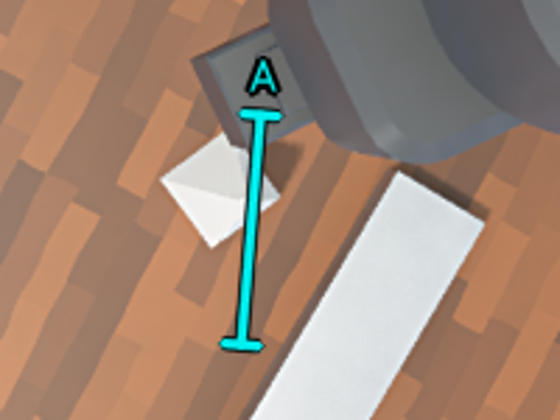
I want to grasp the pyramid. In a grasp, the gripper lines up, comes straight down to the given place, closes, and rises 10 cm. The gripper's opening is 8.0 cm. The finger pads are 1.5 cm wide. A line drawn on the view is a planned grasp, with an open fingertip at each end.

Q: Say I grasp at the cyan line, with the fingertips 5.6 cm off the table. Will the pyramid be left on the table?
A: No
